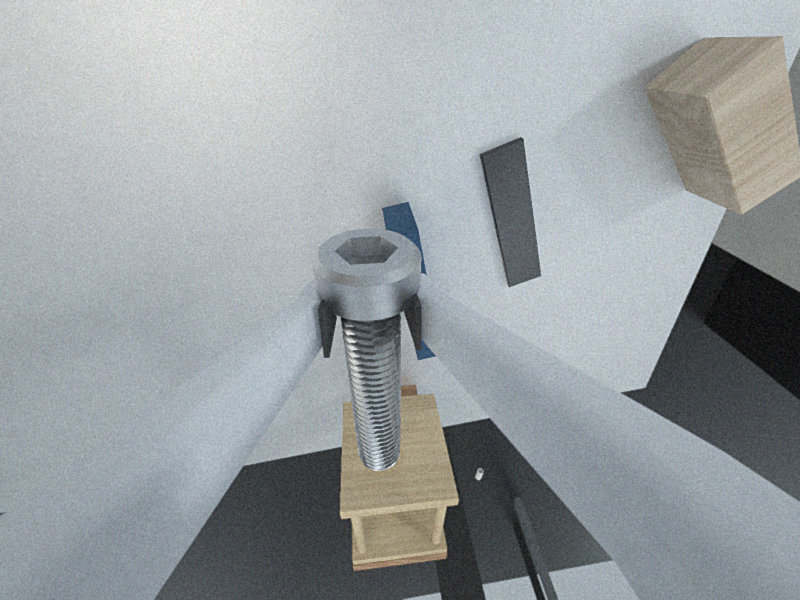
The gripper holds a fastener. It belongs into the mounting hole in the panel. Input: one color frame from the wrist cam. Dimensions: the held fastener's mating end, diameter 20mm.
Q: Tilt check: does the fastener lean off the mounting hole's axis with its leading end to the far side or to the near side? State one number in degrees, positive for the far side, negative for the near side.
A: 0
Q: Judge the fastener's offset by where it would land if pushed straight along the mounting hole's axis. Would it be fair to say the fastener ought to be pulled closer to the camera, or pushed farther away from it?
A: pushed
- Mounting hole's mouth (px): (383, 457)
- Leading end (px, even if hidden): (379, 451)
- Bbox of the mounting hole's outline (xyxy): [363, 438, 402, 477]
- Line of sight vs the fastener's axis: 29 degrees
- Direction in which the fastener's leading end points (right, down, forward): [0.00, 0.80, 0.60]
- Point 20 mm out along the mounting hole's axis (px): (381, 435)
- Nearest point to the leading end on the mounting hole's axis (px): (381, 440)
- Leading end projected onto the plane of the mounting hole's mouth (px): (380, 467)
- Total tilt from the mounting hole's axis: 0 degrees
